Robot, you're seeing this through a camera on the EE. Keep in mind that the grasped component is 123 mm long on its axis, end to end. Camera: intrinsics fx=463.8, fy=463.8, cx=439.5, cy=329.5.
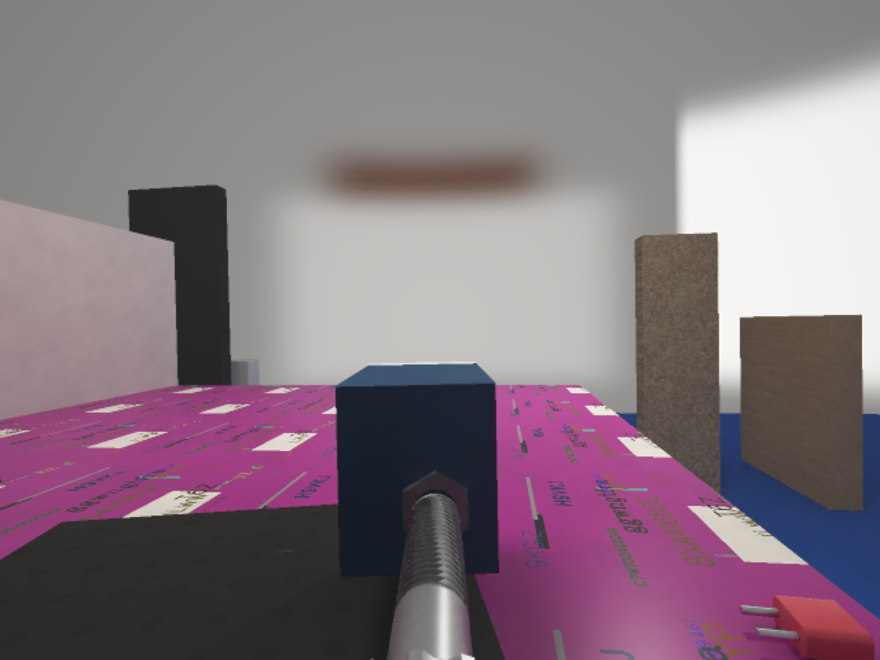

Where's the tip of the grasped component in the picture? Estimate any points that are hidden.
(434, 517)
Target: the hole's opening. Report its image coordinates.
(435, 511)
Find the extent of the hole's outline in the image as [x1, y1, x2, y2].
[413, 489, 457, 532]
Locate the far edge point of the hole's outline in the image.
(435, 533)
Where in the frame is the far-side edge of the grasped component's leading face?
(434, 539)
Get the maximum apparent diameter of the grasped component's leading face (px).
46
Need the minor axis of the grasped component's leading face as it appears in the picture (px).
45
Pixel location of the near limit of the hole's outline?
(435, 489)
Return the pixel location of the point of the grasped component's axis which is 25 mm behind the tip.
(433, 547)
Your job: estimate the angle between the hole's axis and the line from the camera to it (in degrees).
22.2
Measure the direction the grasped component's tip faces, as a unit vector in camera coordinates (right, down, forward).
[0.00, -0.01, 1.00]
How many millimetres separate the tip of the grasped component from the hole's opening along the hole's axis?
32.6 mm
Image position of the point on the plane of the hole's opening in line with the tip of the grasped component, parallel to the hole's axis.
(435, 487)
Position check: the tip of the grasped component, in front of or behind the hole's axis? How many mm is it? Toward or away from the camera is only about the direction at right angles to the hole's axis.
11.0 mm in front
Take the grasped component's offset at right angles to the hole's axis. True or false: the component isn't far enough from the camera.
True
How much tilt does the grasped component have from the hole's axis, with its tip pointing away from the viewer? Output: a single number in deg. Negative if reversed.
0.2
